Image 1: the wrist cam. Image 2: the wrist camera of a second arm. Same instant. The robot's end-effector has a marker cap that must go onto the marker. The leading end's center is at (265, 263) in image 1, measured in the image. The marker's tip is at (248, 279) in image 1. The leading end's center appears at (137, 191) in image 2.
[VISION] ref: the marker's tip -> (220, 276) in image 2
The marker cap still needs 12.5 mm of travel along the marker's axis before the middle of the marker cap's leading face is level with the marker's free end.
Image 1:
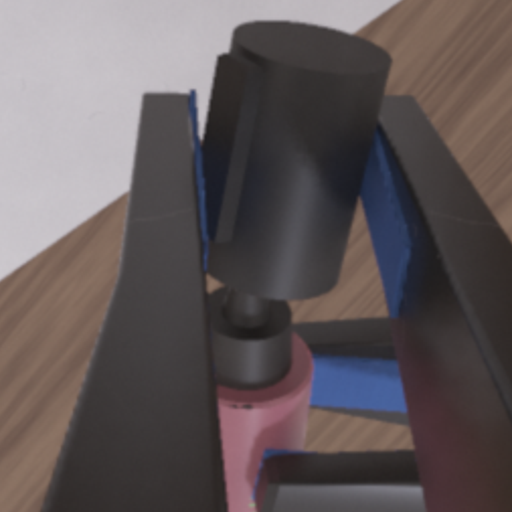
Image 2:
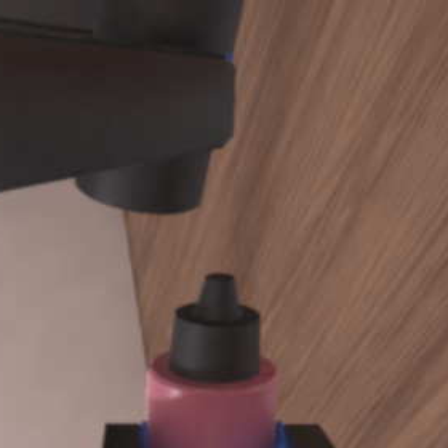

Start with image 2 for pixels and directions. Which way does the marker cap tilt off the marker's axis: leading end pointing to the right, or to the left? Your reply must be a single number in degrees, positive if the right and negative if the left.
-9
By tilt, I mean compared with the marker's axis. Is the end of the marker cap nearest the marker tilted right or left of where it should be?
left
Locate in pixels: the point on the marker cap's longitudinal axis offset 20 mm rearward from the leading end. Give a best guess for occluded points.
(163, 45)
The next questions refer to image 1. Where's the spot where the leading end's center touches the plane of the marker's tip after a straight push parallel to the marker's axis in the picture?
(258, 338)
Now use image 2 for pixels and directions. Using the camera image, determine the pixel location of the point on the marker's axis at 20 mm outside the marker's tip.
(229, 138)
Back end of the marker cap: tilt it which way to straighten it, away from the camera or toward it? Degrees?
Away from the camera, 7°
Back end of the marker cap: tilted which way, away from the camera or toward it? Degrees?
Toward the camera, 7°
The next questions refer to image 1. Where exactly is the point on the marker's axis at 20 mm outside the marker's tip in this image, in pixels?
(258, 160)
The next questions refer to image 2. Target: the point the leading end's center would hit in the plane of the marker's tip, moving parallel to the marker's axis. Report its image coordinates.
(135, 275)
